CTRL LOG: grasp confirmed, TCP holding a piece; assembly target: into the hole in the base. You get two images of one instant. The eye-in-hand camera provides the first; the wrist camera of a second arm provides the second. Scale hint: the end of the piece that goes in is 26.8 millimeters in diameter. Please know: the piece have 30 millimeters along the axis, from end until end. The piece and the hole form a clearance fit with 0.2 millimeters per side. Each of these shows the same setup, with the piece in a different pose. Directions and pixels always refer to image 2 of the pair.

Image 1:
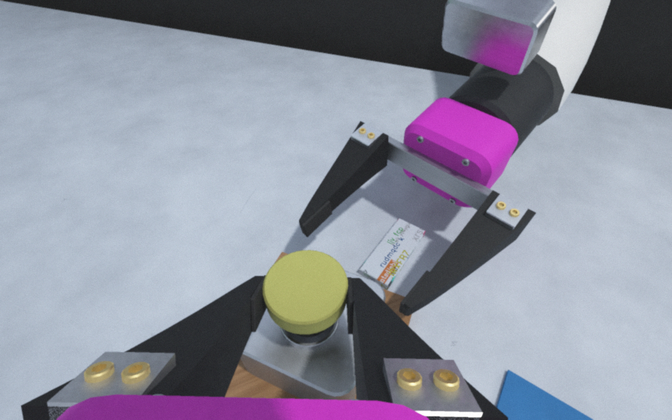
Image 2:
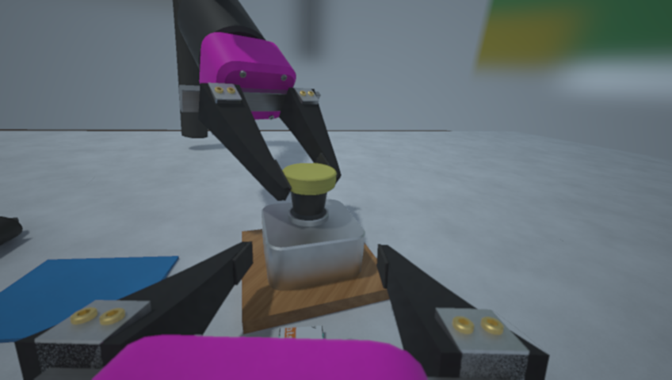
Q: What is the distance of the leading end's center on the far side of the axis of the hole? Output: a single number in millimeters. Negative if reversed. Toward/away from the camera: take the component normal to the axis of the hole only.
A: 0.0
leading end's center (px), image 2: [308, 208]
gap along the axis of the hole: 2.4 mm

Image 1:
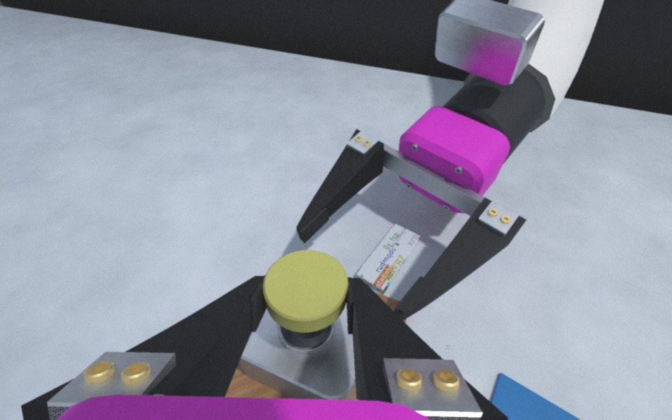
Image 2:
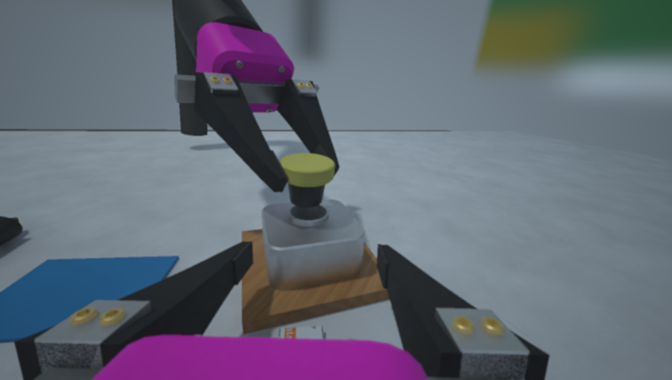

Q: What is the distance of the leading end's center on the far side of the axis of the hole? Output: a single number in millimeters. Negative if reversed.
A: 0.2
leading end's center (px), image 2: [306, 199]
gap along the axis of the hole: 9.2 mm

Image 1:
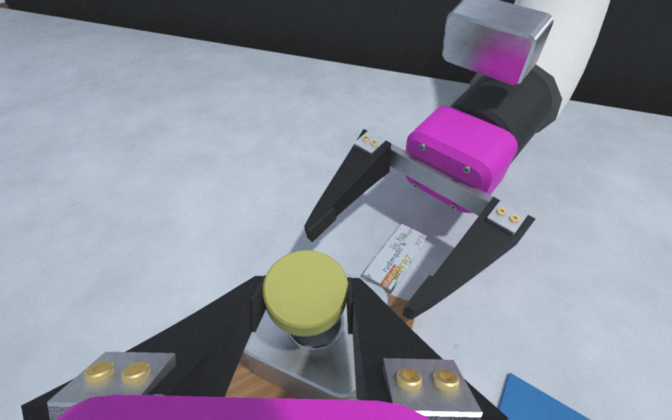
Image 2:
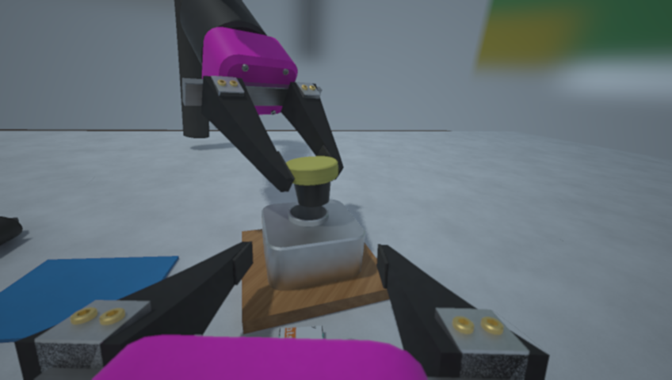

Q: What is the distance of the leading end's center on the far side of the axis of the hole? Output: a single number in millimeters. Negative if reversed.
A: 2.3
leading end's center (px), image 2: [313, 200]
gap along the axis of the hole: 7.5 mm
